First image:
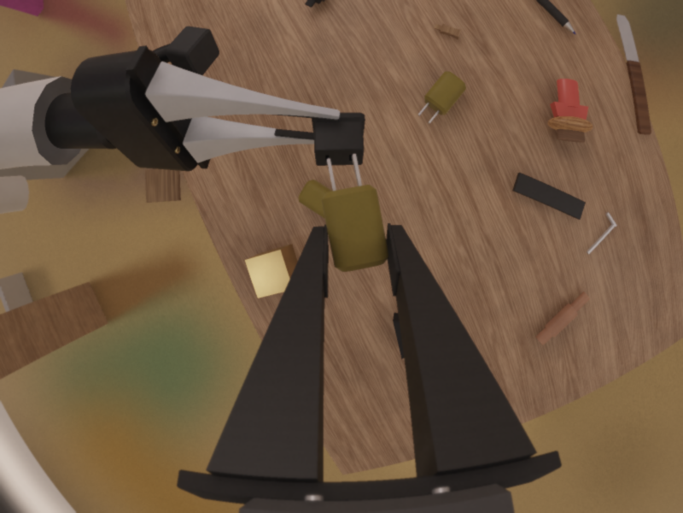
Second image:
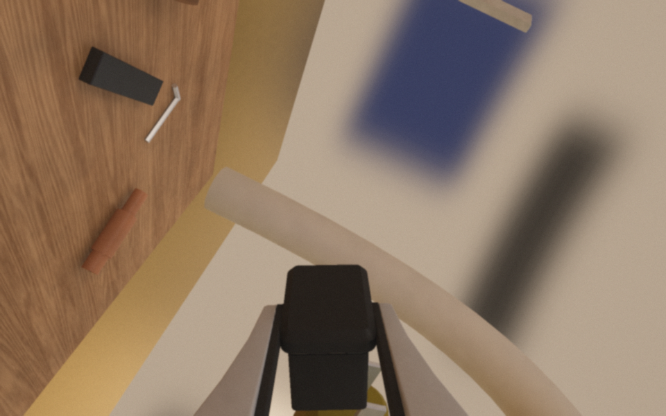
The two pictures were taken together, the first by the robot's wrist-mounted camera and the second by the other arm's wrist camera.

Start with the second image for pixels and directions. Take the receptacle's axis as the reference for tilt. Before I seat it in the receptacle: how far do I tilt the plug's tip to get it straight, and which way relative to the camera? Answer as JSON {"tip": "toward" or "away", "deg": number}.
{"tip": "away", "deg": 9}
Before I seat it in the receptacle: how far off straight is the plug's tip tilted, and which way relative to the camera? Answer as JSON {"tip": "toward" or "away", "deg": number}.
{"tip": "toward", "deg": 9}
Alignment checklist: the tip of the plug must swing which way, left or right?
left
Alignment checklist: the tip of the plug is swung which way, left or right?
right
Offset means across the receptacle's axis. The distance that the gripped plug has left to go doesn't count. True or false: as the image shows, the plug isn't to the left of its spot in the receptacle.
True
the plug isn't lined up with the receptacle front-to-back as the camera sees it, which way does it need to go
forward, toward the camera
